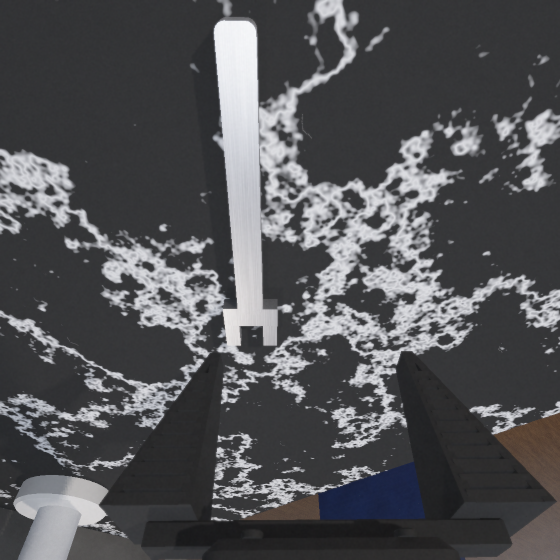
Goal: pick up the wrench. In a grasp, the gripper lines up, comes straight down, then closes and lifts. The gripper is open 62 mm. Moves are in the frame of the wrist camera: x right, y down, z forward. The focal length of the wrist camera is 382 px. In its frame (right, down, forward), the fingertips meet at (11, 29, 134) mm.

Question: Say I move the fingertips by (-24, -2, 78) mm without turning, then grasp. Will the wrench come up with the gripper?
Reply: No

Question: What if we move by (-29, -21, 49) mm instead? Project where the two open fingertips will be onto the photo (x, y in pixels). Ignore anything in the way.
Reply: (178, 296) and (307, 295)

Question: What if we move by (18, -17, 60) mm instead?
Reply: (275, 302) and (397, 301)

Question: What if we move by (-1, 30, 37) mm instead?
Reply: (233, 411) and (371, 410)
